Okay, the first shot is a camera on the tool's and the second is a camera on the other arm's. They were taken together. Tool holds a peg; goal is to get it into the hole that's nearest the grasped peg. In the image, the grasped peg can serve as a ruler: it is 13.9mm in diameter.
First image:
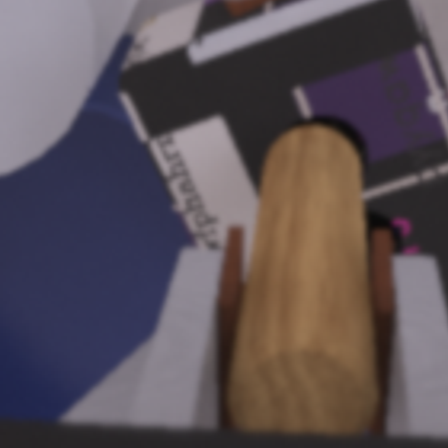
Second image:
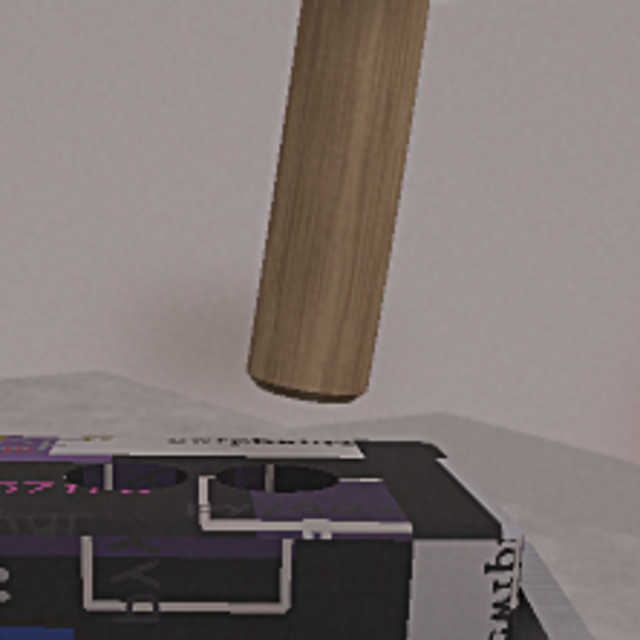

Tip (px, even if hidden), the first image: (312, 169)
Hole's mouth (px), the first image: (322, 157)
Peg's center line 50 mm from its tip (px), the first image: (306, 303)
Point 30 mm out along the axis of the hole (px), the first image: (320, 250)
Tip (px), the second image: (304, 391)
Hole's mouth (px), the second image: (277, 477)
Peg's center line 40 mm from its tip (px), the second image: (359, 41)
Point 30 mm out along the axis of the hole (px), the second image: (283, 214)
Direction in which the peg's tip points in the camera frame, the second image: [-0.14, 0.94, 0.30]
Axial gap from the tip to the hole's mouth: 10.0 mm
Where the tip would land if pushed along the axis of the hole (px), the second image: (302, 477)
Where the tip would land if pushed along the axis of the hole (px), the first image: (313, 142)
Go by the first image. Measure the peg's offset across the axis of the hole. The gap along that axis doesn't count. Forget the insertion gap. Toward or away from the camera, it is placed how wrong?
Too much toward the camera
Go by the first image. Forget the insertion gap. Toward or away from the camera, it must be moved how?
Away from the camera
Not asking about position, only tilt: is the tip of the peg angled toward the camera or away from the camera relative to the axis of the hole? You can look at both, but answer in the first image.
Away
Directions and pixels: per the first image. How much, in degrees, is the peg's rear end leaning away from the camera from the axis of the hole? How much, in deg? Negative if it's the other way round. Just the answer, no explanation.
-8
